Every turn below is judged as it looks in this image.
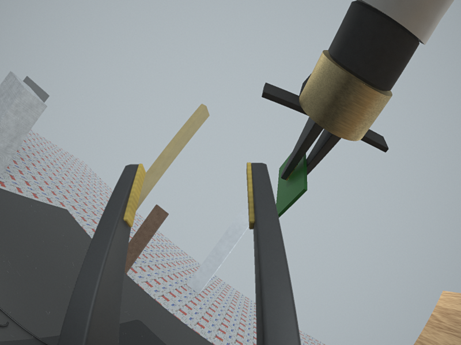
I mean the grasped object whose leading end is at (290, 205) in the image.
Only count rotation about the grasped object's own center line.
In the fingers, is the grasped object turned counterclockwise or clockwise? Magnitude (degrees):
Clockwise, 6 degrees
